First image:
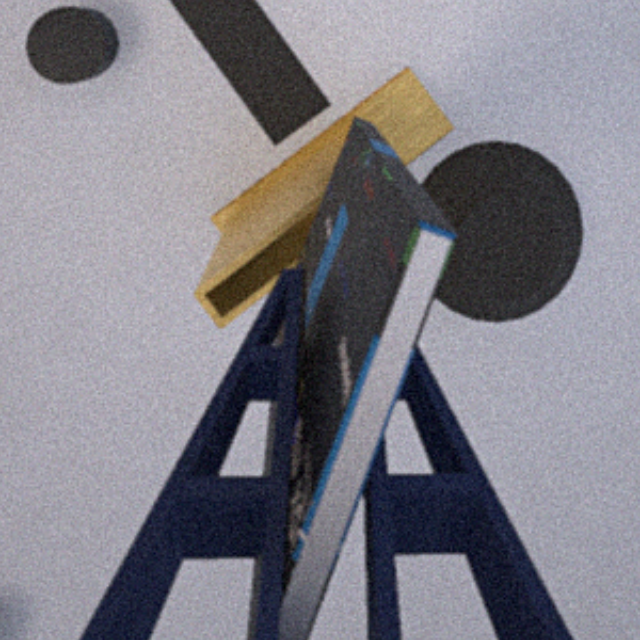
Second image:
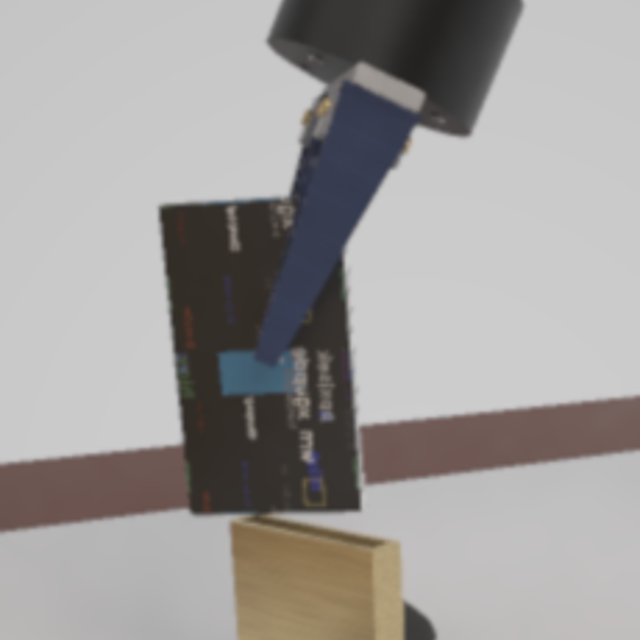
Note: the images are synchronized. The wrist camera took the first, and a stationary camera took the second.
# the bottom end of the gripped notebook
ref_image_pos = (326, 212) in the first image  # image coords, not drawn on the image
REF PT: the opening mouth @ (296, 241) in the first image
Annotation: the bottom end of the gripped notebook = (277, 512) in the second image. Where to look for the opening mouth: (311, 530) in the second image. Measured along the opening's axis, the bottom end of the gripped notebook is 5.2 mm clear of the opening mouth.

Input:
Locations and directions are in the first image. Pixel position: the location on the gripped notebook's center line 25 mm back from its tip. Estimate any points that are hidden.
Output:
(329, 239)
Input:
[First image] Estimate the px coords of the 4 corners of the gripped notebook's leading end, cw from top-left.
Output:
(356, 117), (368, 122), (295, 310), (282, 305)
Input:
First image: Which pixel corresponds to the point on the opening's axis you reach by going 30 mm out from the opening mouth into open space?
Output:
(292, 281)
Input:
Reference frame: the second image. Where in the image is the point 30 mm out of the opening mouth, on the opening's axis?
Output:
(307, 448)
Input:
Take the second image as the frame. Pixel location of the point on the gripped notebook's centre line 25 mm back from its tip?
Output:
(271, 444)
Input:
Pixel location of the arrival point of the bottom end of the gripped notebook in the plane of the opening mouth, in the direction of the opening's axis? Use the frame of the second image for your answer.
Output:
(278, 526)
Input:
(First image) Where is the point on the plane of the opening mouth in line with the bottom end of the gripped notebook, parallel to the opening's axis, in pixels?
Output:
(326, 207)
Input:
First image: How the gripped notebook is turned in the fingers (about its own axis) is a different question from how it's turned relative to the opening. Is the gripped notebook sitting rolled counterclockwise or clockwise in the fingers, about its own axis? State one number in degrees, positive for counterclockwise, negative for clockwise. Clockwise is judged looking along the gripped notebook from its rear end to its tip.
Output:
-20
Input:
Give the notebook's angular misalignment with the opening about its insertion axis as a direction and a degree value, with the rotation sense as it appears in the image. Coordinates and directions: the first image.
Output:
anticlockwise 31 deg
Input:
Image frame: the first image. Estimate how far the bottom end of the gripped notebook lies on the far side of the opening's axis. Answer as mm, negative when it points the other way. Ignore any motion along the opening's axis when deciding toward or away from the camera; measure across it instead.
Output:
-11
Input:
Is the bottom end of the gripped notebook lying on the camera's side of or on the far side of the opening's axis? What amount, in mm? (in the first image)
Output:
11 mm to the camera's side
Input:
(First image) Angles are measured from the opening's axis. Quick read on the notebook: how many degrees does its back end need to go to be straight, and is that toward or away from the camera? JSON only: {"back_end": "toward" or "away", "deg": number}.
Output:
{"back_end": "away", "deg": 2}
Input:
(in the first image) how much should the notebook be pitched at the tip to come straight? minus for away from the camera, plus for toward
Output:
+2°
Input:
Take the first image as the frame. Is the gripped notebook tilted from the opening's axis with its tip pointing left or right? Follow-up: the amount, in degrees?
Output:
2 degrees left
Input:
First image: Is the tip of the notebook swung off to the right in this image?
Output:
No.
